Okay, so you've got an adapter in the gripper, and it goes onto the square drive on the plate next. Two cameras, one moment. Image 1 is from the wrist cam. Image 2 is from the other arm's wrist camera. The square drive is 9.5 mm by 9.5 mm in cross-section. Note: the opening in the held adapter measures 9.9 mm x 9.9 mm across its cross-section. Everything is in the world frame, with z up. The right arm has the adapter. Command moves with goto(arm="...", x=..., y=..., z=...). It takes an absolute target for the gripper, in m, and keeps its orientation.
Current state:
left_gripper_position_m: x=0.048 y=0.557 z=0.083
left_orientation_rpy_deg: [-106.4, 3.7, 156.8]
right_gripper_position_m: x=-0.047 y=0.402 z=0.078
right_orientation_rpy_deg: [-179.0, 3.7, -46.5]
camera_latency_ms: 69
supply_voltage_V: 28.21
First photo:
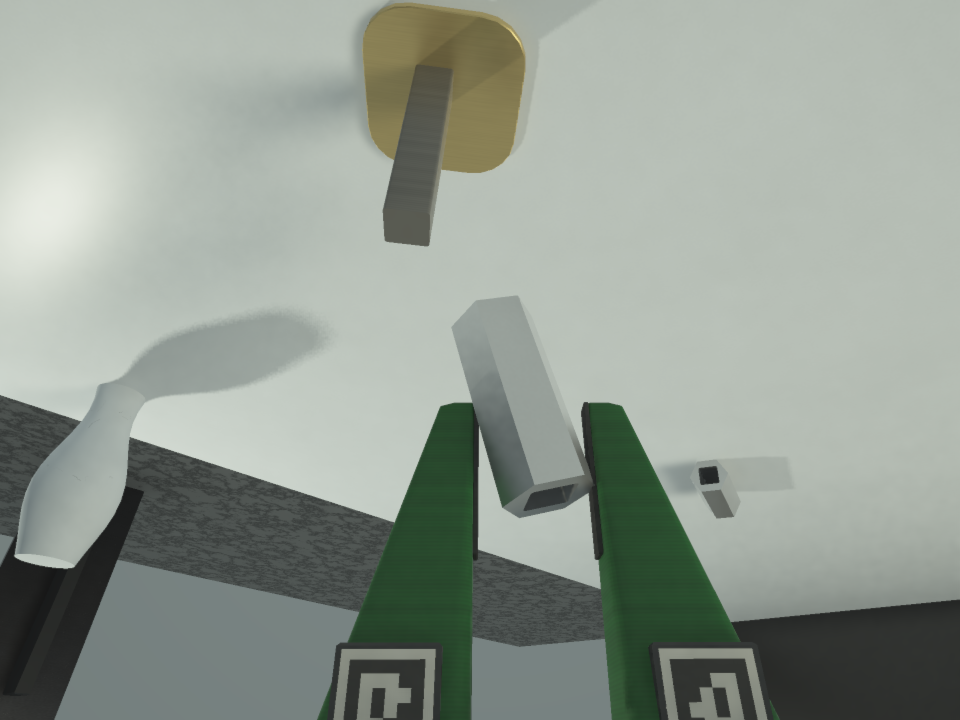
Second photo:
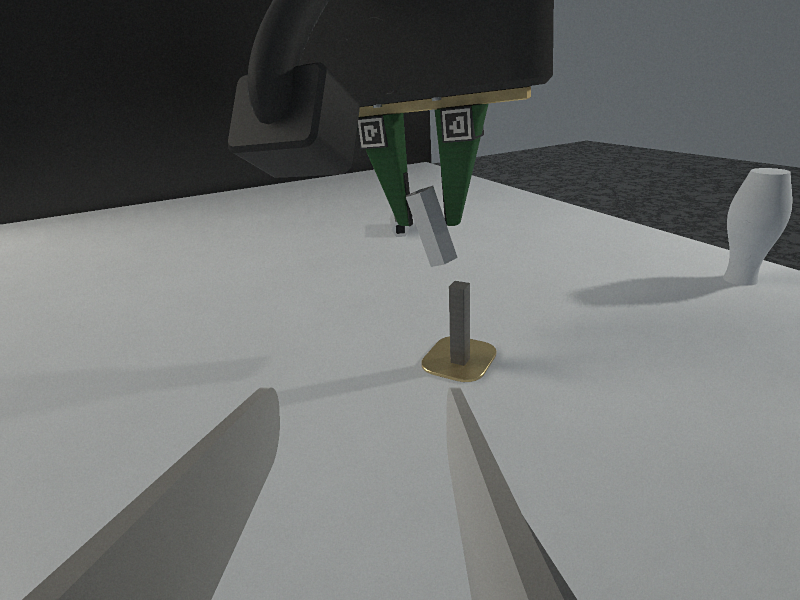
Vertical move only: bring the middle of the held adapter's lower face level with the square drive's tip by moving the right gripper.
goto(arm="right", x=-0.047, y=0.402, z=0.075)
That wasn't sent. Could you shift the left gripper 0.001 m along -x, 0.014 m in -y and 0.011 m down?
goto(arm="left", x=0.047, y=0.543, z=0.072)
